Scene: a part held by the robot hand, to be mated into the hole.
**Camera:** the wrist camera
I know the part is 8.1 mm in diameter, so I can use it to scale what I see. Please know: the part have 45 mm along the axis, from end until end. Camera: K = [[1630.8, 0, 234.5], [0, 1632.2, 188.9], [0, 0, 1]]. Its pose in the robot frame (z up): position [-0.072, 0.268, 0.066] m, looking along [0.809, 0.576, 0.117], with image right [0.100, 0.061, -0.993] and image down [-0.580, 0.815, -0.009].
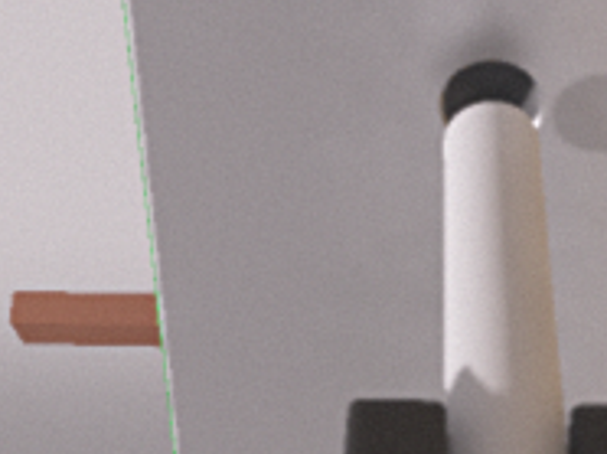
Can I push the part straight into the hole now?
Yes. It's lined up and straight, so push it straight in.

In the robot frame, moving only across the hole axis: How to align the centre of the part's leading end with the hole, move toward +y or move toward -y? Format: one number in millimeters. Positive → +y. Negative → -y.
0

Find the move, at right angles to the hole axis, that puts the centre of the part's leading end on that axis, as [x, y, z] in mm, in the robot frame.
[0.0, 0.1, -0.2]

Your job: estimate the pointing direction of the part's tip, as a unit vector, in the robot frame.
[1.00, 0.00, 0.00]

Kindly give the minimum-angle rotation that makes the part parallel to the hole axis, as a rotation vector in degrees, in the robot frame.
[0, 0, 0]
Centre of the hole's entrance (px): [491, 104]
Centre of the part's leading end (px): [491, 141]
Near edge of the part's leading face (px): [489, 102]
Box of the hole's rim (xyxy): [442, 62, 541, 144]
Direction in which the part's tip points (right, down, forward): [0.10, -0.58, 0.81]
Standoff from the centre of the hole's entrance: 6 mm
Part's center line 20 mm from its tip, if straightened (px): [498, 286]
